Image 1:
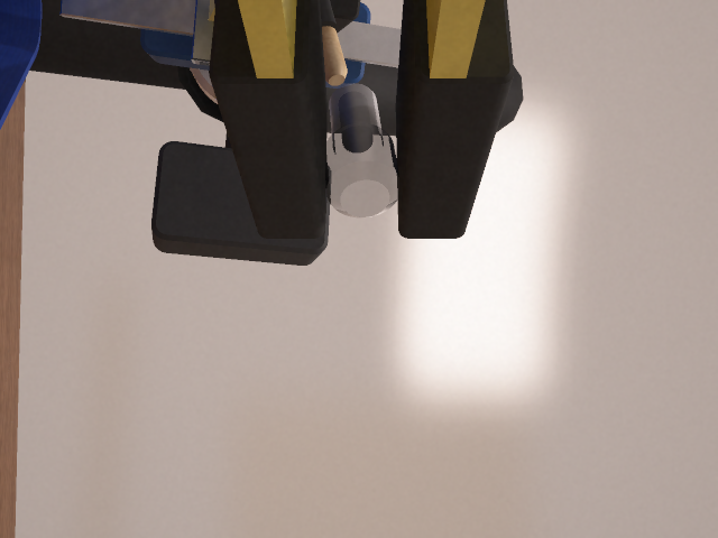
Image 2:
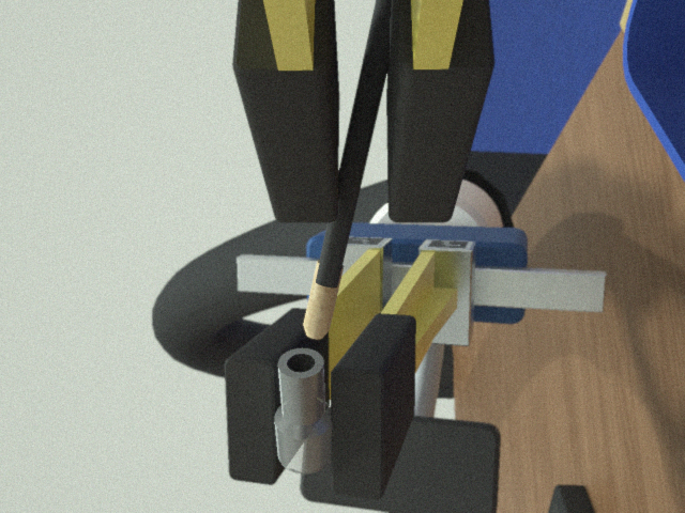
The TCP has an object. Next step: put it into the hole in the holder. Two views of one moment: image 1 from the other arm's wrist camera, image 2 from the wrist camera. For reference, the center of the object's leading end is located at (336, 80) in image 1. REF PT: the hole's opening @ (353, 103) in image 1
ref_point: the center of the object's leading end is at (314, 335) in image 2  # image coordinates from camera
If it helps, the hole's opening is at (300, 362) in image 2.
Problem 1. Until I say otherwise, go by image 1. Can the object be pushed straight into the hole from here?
Not yet. Tilt the object's rear end 7.6 deg right and 19.5 deg away from the camera, pivoting on its leading end. Move the object 2.3 mm right and 1.3 mm away from the camera. Then push it straight in.
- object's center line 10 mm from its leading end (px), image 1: (324, 36)
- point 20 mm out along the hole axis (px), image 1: (345, 42)
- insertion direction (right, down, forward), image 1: [0.08, 0.73, -0.68]
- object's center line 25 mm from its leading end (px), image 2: (346, 195)
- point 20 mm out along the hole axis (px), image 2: (294, 266)
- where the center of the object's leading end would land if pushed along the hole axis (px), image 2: (315, 360)
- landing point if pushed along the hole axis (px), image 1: (338, 99)
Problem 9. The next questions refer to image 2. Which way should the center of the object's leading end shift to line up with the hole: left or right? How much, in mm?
2.6 mm left
